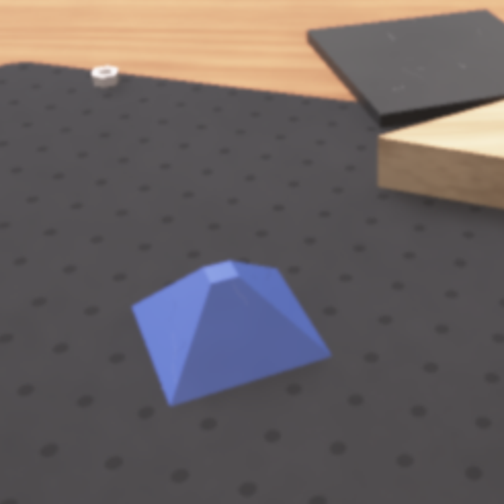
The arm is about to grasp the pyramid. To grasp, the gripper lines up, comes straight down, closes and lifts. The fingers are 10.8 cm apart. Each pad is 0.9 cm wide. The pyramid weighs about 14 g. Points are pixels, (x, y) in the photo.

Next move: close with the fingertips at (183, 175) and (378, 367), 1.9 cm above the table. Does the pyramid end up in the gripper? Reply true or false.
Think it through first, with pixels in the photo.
Way in: clear.
Between the pads: nothing. They close 0.4 cm short of it.
Answer: false
